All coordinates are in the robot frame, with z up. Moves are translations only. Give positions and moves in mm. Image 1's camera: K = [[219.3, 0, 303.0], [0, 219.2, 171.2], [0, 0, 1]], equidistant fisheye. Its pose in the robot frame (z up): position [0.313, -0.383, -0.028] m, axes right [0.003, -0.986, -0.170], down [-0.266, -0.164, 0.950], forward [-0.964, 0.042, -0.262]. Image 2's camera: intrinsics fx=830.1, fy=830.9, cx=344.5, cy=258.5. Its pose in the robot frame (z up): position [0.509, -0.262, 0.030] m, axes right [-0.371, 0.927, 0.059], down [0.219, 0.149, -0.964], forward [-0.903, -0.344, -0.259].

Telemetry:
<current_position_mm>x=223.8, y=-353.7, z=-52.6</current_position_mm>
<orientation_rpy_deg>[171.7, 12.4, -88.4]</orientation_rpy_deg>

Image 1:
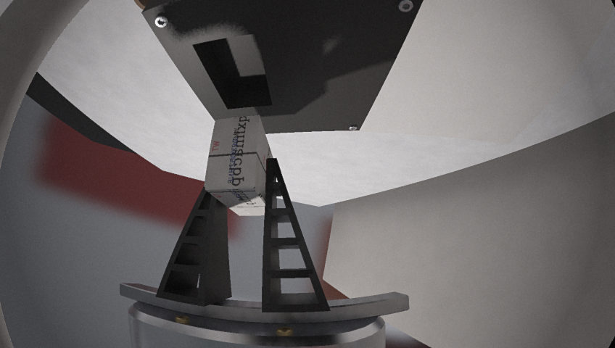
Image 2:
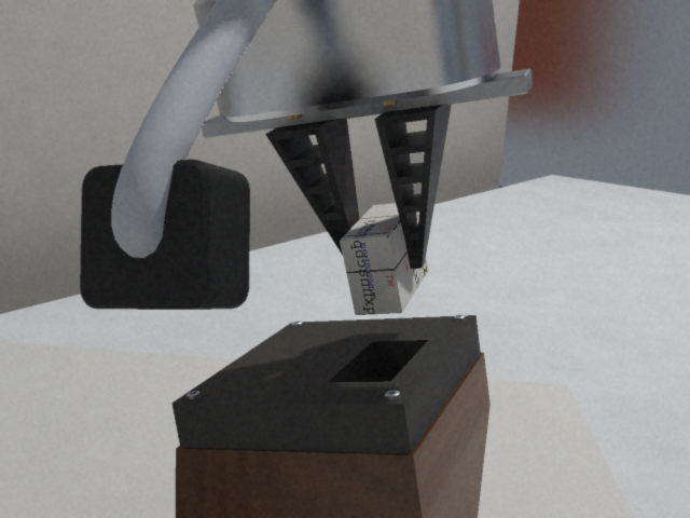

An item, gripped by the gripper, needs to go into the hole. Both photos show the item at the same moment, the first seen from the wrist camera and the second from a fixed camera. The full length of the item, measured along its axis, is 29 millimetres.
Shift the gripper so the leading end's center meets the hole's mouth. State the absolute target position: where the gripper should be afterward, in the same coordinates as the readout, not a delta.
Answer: x=247.4, y=-349.3, z=-70.6
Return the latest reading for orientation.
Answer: [171.7, 12.4, -88.4]
